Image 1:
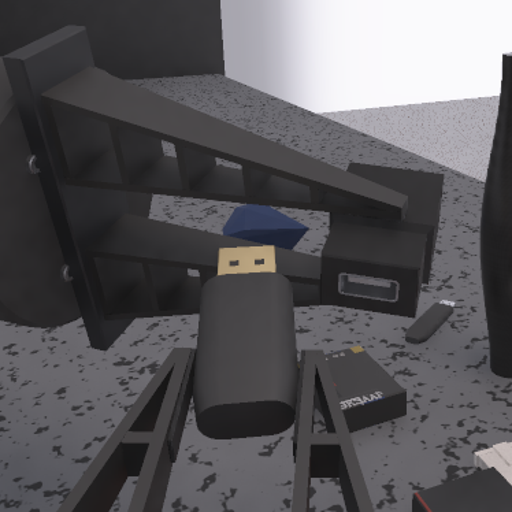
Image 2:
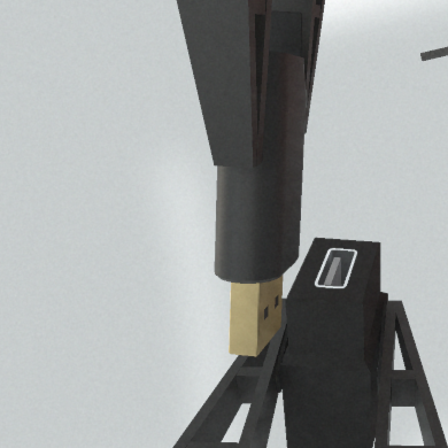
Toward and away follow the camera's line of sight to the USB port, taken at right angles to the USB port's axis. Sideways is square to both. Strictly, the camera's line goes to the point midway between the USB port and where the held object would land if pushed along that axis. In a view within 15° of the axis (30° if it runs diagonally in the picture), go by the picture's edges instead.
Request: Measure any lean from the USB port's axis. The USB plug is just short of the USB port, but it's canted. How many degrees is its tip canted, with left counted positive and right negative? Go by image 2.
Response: +6°

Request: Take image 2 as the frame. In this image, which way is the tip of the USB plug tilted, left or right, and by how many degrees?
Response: Left, 6 degrees

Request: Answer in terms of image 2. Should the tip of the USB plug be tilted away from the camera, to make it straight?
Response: Yes

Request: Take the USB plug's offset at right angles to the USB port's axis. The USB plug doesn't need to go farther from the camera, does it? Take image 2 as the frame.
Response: Yes, it does.

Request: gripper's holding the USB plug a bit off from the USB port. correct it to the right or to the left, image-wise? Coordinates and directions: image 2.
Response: to the right

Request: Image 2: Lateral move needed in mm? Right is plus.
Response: 14.7 mm

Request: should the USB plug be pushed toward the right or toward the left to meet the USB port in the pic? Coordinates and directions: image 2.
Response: toward the right
